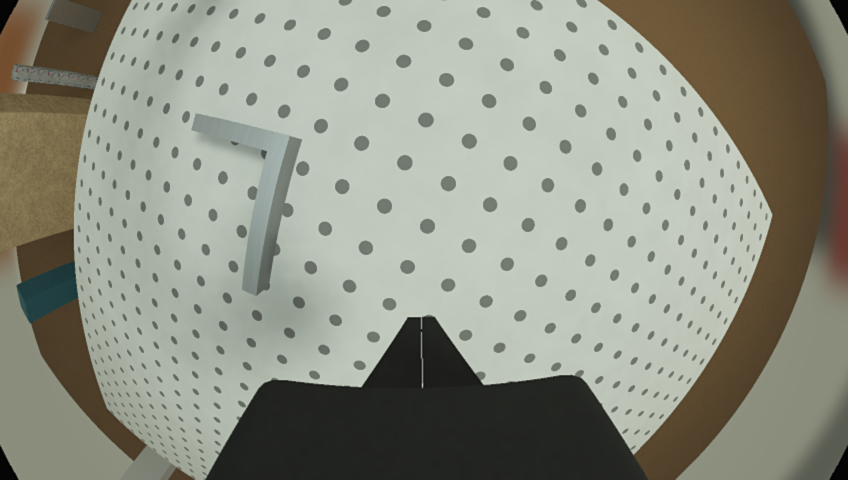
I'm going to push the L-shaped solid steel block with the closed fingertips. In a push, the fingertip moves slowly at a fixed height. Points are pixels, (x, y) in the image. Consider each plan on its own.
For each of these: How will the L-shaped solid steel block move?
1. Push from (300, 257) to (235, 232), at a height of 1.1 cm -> It slides, and turns clockwise by about 30° (seen from above).
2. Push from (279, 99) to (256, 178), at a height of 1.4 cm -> It slides along with almost no turn.
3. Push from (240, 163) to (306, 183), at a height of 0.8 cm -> It slides, and turns clockwise by about 20° (seen from above).
